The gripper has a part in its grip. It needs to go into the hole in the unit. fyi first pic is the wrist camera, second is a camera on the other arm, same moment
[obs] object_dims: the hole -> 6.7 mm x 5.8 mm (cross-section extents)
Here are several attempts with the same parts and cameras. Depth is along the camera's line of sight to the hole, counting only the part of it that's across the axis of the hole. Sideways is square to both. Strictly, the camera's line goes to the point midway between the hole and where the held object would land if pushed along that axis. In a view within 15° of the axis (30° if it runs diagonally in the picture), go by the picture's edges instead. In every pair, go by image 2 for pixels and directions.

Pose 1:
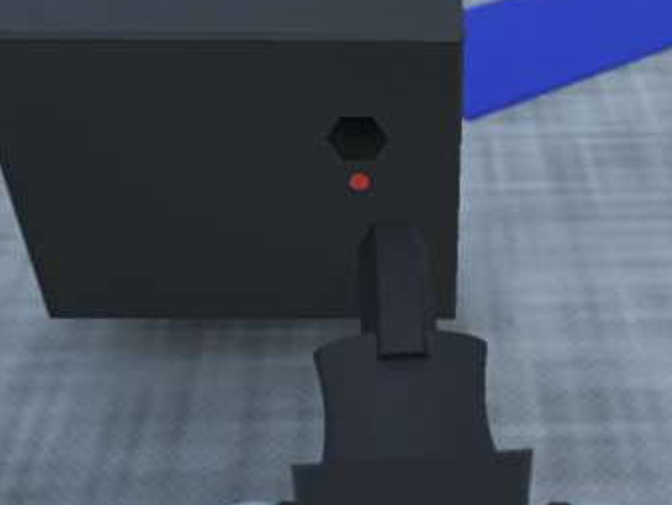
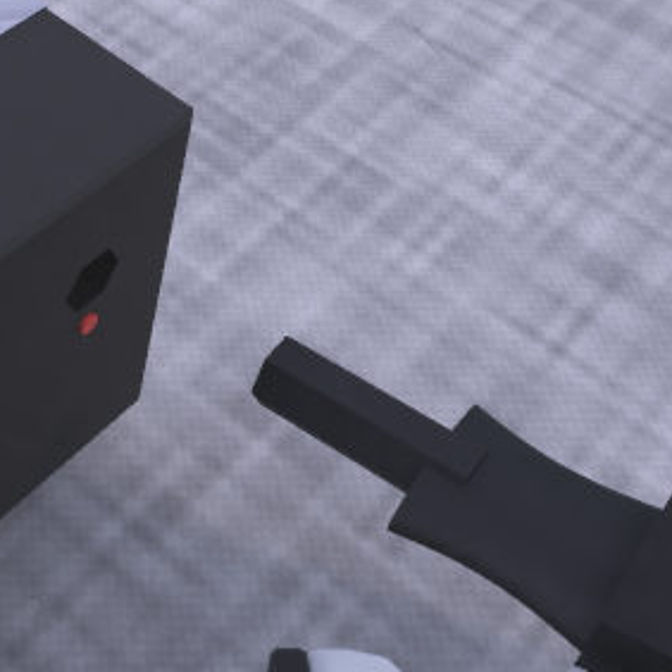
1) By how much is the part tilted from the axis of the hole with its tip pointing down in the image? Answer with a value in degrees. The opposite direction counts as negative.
+7
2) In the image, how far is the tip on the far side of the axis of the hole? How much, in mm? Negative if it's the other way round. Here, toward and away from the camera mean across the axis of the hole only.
+2.6
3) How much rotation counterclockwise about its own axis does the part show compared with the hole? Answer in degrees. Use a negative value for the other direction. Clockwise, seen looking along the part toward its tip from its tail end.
0
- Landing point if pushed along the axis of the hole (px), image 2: [125, 256]

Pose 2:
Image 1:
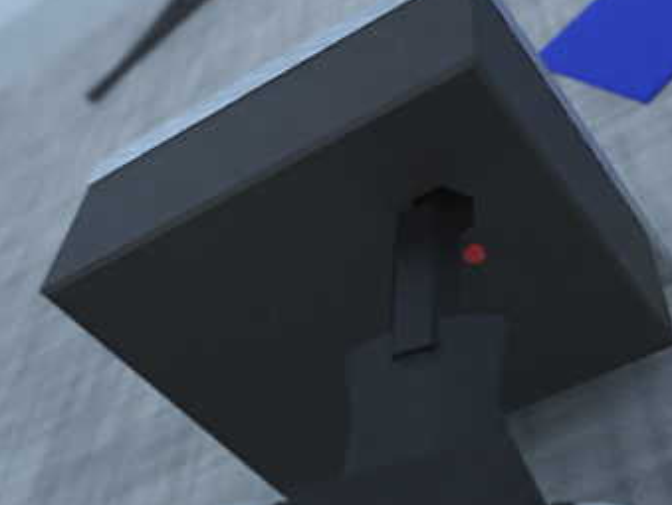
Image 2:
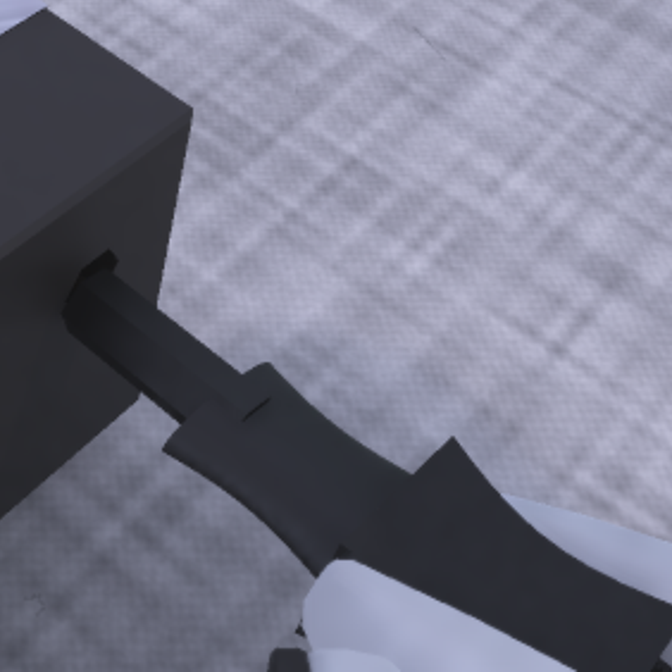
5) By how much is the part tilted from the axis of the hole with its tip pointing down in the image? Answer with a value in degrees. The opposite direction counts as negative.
0
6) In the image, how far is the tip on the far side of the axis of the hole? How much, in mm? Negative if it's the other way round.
-1.0
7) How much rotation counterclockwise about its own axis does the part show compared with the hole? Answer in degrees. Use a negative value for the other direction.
-12
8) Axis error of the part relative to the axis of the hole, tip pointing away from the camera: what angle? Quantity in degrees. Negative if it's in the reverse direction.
0
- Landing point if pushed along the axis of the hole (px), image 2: [77, 292]
